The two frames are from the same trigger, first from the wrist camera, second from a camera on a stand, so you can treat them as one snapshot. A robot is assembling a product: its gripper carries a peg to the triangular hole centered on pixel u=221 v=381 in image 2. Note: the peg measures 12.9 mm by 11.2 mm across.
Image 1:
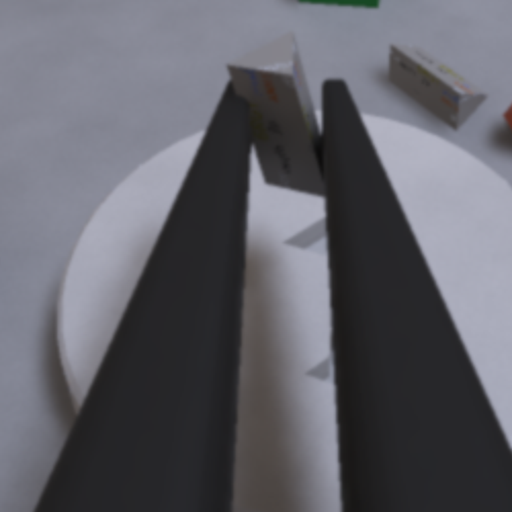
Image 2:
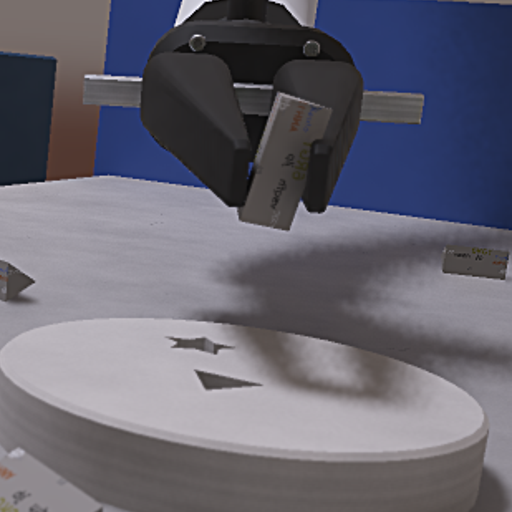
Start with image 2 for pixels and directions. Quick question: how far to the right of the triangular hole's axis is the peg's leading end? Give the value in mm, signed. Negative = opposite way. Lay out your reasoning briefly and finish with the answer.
Lower end at [255, 220], triangular hole at [221, 381]
Gap along the axis ≈ 32.1 mm
Pushed straight in, it lands at [236, 366]
Its miss has a component of 12.6 px to the right
Scale that way ≈ 4.8 px/mm
Offset = 12.6 / 4.8 = 2.6 mm
Answer: 2.6
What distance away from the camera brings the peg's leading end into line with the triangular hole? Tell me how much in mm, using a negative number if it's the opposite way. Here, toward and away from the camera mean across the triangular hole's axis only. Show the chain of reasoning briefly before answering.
Image 2: lower end at [255, 220], triangular hole at [221, 381]
Image 1: lower end at [305, 176], triangular hole at [325, 237]
Let g be the gap along the axis, d the offset away from image 2's camera, and s the offset to the right in image 2
s ≈ 2.6 mm
In image 2 it looks 34.7 mm out along the axis: 0.97 g + 0.25 d = 34.7
In image 1 it looks 10.5 mm out along the axis: 0.67 g - 0.74 d + 0.04 s = 10.5
Solving: g = 31.9 mm, d = 14.9 mm
Answer: -14.9
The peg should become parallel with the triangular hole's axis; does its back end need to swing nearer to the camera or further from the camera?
further
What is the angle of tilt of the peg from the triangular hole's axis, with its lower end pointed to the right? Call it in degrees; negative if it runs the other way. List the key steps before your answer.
Lower end at [255, 220]
20 mm back along its center line: [286, 130]
If it were straight, that would be at [267, 126]
The difference has a component of 19.6 px to the right
At about 4.89 px/mm, that's 19.6 / 4.89 = 4.0 mm
Its back end leans asin(4.0 / 20) = 12° that way, so its lower end points to the left
Answer: -12
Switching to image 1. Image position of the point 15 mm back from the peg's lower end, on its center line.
[286, 111]
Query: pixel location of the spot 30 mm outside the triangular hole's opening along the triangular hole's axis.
[324, 130]
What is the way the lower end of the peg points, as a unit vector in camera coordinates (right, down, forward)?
[0.23, 0.82, 0.52]
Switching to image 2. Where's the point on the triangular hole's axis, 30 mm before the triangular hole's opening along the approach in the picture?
[239, 238]
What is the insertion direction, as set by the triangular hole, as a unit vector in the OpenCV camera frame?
[-0.09, 0.98, 0.19]
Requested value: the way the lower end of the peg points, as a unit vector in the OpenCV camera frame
[-0.27, 0.92, 0.27]
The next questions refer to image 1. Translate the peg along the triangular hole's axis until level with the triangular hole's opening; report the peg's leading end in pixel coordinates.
[309, 293]
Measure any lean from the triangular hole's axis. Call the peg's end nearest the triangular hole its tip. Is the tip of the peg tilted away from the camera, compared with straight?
No
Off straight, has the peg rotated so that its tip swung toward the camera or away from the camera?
Toward the camera
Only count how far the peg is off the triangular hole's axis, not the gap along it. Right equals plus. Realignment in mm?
3.5 mm
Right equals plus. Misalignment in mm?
-3.5 mm
